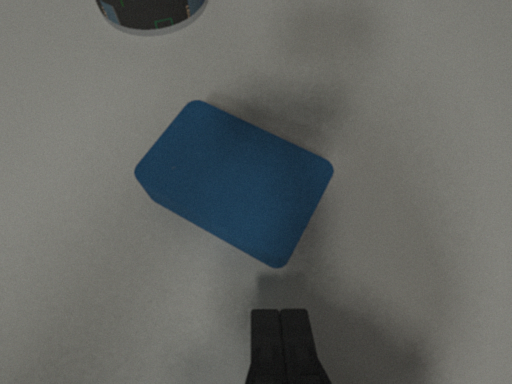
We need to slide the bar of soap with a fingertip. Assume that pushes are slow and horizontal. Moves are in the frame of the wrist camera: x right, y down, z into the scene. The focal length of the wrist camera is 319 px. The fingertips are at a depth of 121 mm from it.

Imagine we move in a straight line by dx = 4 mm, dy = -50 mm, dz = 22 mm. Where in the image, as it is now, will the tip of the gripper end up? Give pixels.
[283, 195]

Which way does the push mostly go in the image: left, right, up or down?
up

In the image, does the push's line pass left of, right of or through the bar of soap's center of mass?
Right of it

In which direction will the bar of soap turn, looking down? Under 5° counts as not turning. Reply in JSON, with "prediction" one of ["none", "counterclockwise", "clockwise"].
{"prediction": "counterclockwise"}

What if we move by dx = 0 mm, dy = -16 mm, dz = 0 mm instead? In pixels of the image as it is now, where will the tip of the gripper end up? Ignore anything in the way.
[278, 287]
